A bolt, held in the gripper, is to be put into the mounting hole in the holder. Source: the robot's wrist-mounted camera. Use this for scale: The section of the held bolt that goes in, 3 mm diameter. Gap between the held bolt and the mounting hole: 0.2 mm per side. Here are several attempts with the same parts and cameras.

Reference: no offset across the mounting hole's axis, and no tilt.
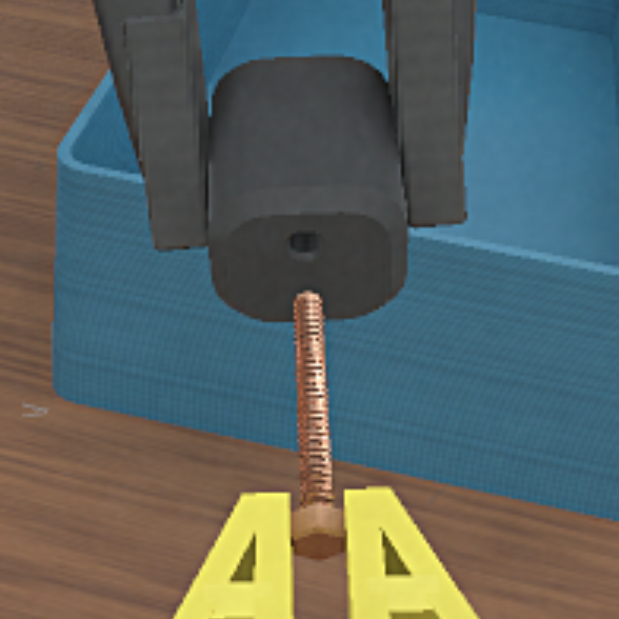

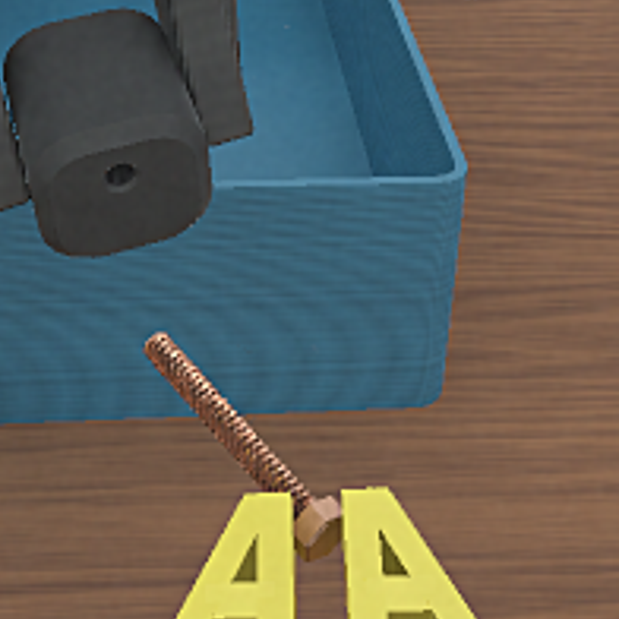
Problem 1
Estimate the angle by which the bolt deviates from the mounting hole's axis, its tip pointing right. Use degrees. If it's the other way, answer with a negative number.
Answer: -20
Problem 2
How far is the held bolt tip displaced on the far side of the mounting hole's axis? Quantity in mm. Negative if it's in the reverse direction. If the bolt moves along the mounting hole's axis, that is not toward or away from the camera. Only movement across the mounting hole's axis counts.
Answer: -4.7
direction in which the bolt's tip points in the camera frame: [-0.62, -0.48, 0.62]

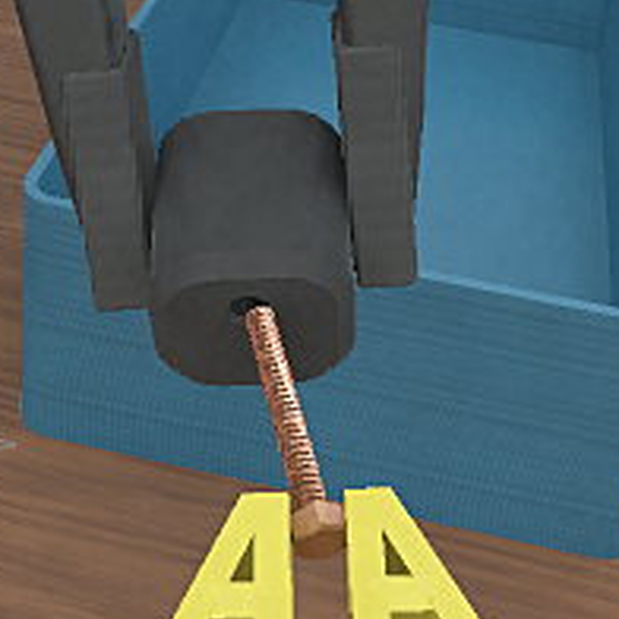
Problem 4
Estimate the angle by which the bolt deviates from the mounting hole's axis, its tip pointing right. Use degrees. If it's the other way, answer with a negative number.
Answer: -11
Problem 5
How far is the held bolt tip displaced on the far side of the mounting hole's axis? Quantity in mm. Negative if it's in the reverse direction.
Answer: -0.3
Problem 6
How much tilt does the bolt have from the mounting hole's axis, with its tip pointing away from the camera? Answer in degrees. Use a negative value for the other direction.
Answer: 4
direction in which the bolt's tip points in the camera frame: [-0.21, -0.56, 0.80]
